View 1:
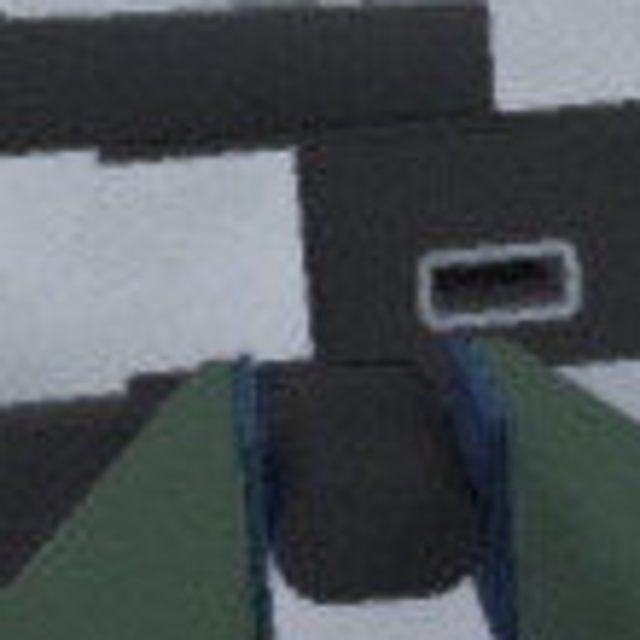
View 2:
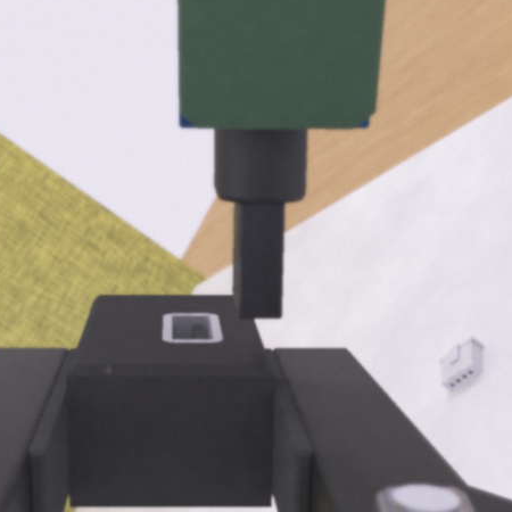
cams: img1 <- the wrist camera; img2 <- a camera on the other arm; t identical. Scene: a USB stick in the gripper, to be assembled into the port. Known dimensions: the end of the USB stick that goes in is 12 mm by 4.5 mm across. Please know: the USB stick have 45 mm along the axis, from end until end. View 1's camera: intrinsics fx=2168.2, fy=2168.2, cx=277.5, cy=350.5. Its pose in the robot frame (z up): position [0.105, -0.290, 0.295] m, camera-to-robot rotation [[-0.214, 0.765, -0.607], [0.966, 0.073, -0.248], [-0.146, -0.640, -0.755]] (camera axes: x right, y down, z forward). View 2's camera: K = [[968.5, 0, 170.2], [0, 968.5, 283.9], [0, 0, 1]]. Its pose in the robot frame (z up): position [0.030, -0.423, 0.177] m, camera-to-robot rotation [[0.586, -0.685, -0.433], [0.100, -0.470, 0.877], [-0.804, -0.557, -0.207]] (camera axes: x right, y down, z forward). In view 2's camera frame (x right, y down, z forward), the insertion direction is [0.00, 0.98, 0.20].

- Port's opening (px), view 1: (498, 284)
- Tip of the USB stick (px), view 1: (348, 385)
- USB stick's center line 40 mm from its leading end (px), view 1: (373, 522)
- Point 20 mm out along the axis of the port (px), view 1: (529, 332)
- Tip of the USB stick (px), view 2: (256, 306)
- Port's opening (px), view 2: (191, 327)
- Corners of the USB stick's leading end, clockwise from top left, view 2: (232, 293), (271, 293), (282, 319), (238, 319)
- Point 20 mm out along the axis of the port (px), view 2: (192, 165)
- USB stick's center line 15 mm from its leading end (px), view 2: (258, 166)
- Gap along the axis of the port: 6 mm
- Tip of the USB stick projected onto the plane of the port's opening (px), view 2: (255, 360)
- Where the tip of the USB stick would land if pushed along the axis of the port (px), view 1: (344, 369)

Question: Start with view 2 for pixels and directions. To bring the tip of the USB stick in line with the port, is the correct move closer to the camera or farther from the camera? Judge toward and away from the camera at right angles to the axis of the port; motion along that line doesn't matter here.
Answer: Farther

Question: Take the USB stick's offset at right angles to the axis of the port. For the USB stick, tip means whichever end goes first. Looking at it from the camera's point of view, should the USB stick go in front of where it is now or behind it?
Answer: behind

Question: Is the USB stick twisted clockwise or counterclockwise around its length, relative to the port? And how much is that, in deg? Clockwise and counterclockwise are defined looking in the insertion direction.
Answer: 0°

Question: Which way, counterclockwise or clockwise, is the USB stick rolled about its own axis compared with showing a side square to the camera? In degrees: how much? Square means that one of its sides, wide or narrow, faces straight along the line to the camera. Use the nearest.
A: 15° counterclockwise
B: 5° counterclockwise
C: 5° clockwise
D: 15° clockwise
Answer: B

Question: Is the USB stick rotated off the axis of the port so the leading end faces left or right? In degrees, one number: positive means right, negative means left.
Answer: 0
